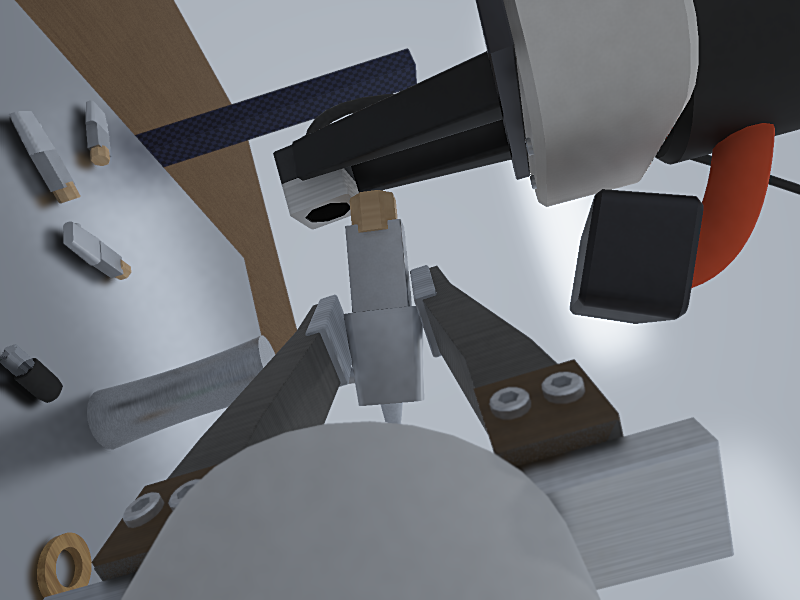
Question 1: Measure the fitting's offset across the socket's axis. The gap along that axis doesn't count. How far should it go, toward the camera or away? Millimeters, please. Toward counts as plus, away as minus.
-6.2 mm

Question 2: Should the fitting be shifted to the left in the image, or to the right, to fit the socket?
It should be shifted to the left.

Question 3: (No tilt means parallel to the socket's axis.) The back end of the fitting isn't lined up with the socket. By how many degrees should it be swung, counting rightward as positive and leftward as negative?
+11°

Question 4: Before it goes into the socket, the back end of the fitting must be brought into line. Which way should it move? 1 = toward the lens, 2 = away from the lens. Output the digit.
1

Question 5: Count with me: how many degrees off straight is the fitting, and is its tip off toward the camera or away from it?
2 degrees, toward the camera.
